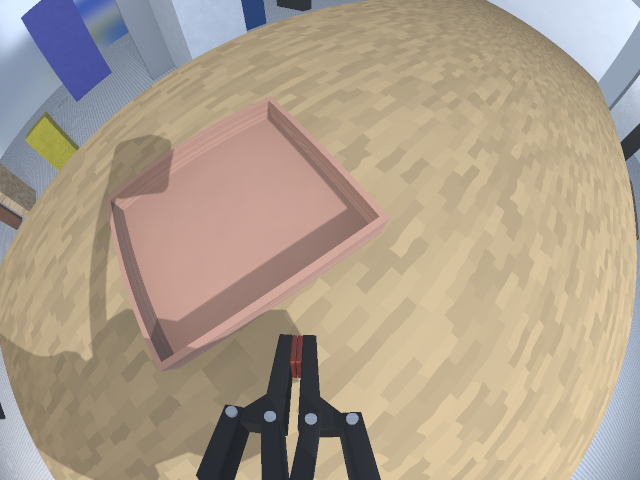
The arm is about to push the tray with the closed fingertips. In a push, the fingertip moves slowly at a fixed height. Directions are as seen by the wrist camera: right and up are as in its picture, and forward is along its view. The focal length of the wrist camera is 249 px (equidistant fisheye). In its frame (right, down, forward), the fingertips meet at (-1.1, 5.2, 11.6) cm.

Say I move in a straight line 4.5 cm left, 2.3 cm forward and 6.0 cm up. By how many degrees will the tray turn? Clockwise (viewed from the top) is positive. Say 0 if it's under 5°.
0

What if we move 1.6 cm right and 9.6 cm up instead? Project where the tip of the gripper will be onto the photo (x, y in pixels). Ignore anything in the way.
(331, 148)
